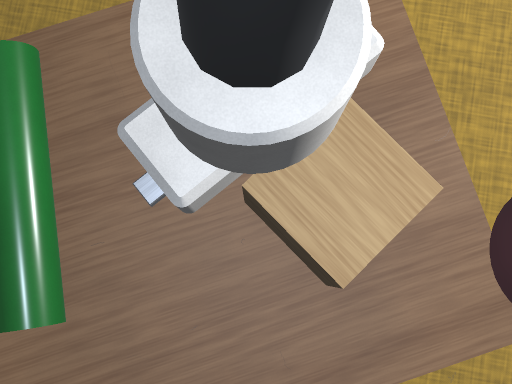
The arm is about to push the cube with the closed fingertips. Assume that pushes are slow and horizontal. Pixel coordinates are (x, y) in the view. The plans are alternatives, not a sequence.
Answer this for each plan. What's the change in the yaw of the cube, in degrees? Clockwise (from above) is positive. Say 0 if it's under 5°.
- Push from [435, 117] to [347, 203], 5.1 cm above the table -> 14
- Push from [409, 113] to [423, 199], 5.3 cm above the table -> 20
